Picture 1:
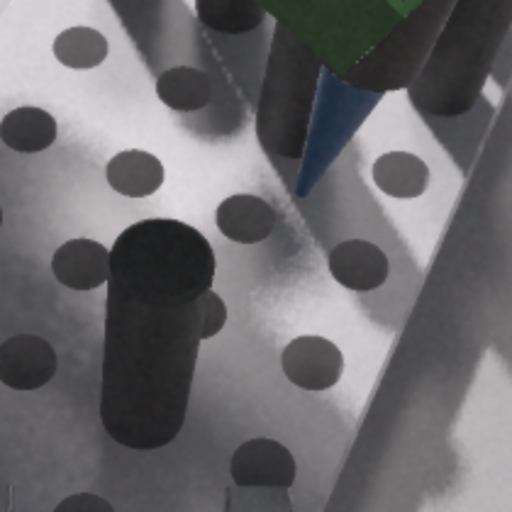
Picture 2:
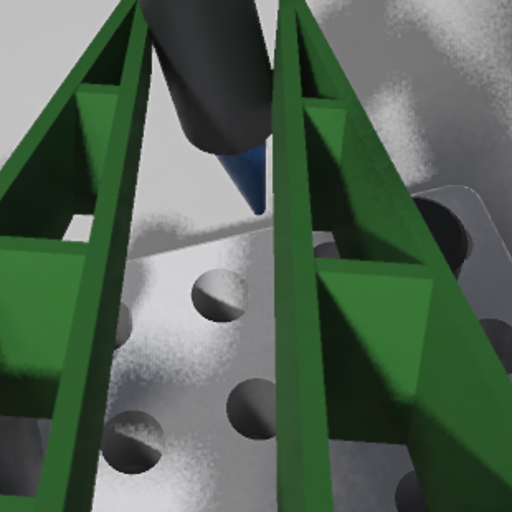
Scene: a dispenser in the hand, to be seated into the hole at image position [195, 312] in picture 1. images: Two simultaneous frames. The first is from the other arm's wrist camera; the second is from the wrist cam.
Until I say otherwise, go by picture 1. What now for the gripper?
Tilt the dispenser's top 7° left and 11° to the near side, pivoting on its lower end. Move the dispenser 11.0 mm left and 3.4 mm to the far side. Then slide it straight in.
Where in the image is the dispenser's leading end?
(301, 192)
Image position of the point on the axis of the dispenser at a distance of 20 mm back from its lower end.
(356, 72)
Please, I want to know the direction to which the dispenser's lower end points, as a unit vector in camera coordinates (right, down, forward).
[-0.19, 0.53, 0.83]
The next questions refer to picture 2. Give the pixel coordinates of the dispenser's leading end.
(259, 210)
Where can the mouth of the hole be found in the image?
(258, 408)
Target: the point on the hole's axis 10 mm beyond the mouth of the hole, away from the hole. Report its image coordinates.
(262, 381)
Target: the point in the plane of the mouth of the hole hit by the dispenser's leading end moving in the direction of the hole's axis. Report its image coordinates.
(243, 343)
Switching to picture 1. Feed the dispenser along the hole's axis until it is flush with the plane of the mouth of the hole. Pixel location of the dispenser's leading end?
(257, 344)
